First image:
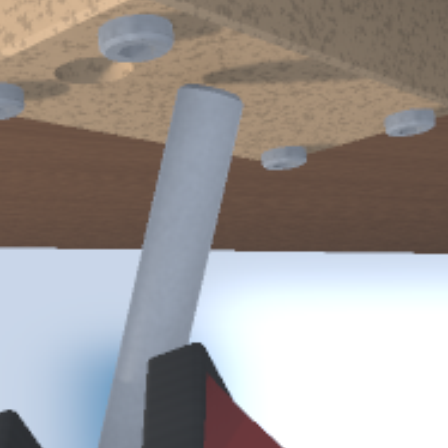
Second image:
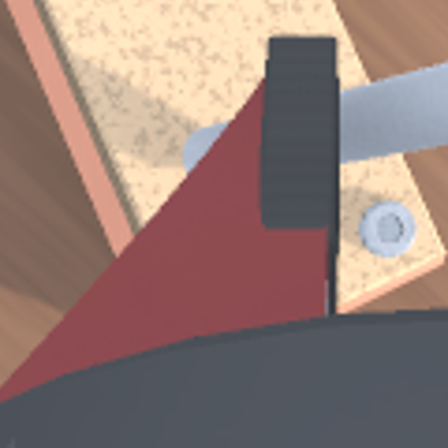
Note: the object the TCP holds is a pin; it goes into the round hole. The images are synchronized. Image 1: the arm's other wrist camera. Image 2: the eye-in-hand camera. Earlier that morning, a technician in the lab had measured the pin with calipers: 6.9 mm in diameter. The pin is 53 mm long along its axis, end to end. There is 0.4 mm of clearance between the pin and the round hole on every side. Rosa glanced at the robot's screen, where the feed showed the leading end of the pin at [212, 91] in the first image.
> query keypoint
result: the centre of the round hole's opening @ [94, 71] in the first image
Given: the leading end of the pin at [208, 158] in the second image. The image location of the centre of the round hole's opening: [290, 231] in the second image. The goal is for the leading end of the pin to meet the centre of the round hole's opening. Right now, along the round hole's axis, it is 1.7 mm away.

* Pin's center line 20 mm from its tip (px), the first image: [168, 282]
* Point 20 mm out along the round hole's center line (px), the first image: [116, 275]
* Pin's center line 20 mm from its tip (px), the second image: [301, 136]
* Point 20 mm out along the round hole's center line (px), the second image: [325, 227]
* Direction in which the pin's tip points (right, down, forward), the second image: [-0.55, 0.21, 0.81]
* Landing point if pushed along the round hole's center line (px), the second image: [206, 159]
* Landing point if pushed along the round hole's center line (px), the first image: [210, 75]
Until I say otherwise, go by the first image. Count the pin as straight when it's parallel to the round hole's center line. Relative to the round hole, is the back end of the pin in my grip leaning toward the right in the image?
No
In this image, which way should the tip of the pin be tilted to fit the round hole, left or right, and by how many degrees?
Left, 19 degrees
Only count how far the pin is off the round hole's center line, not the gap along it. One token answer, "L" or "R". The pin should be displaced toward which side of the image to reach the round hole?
L
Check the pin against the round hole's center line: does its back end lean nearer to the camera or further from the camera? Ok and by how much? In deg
8° further
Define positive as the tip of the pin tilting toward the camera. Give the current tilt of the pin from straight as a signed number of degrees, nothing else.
8
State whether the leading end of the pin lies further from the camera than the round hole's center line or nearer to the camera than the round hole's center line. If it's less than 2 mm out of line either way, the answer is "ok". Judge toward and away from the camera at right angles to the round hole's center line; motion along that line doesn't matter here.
Further
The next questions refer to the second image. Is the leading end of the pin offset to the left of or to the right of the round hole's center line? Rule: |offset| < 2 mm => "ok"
Left
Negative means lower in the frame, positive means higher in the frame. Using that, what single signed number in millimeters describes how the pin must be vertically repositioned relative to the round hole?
-8.0 mm
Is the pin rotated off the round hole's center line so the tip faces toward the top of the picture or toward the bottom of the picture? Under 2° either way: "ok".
Down
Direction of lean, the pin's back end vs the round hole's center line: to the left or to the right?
Right
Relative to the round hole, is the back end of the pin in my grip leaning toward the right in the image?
Yes
